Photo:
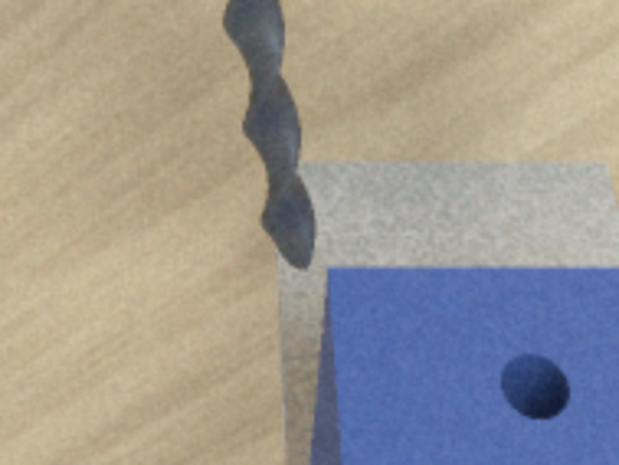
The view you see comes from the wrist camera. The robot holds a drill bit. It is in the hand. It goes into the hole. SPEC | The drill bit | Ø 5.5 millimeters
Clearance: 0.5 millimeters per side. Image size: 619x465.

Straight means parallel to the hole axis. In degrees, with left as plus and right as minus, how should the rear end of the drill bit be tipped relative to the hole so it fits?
-9°
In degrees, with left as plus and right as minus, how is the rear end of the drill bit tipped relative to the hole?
+9°
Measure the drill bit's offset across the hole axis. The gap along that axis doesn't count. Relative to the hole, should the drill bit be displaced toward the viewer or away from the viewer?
Toward the viewer
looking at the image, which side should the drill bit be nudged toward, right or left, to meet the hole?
right
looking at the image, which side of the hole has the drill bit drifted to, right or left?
left
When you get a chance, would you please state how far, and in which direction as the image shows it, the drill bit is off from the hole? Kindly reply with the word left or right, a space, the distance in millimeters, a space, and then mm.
left 25.1 mm
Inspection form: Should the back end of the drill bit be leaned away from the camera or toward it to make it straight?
The back end should be leaned 2° toward the camera.
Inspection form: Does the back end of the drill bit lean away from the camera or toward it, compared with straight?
The back end leans 2° away from the camera.
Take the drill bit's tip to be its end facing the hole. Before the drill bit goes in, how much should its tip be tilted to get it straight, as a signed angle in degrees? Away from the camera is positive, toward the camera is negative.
+2°
